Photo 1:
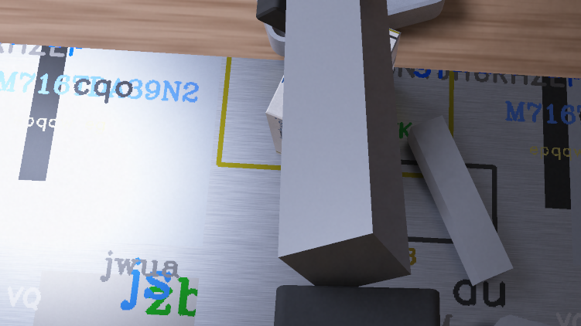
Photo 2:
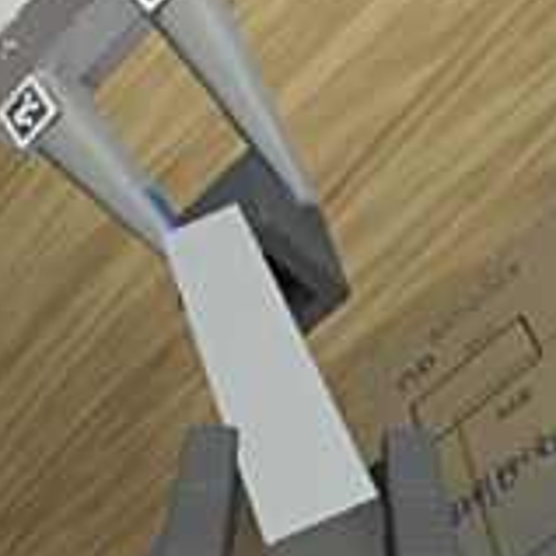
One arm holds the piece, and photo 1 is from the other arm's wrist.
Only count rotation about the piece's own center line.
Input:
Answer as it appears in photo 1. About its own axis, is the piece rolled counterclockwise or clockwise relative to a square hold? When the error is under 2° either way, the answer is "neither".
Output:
clockwise
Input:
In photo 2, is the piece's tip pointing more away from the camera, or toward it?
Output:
away
